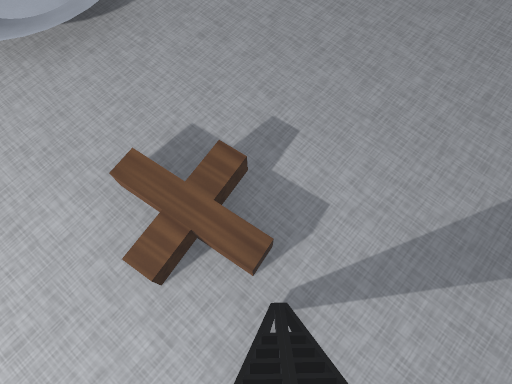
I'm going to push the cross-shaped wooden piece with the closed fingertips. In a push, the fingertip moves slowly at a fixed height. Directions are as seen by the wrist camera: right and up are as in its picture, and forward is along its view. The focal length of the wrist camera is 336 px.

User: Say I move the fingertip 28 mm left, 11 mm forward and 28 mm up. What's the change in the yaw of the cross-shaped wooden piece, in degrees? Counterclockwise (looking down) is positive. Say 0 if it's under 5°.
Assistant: 0

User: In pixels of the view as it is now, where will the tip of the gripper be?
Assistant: (224, 249)

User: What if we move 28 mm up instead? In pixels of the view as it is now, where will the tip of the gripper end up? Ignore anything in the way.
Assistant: (278, 252)

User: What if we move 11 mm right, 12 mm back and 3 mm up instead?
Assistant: (305, 311)
